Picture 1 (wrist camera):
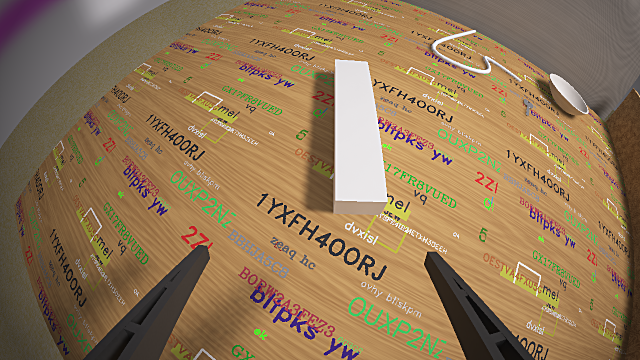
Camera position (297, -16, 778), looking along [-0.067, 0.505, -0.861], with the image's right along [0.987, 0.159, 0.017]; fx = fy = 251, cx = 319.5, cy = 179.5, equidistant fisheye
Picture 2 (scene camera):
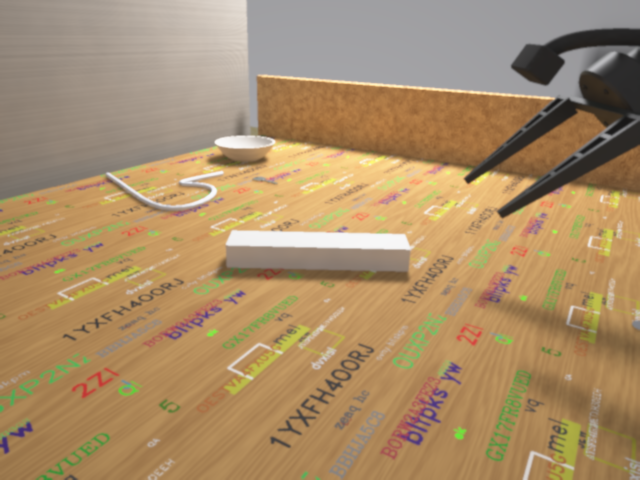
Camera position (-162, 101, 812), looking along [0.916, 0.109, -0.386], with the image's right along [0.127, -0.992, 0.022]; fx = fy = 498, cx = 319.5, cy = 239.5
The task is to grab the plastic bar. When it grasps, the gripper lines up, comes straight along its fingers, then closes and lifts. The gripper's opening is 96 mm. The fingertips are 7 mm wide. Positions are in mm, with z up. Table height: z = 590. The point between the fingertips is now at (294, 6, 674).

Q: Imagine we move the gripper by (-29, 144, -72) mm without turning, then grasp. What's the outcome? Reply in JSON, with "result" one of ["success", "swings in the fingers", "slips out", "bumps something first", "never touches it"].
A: {"result": "bumps something first"}

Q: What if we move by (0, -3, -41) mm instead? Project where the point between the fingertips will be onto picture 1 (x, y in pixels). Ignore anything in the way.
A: (315, 279)

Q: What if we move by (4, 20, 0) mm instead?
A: (333, 218)
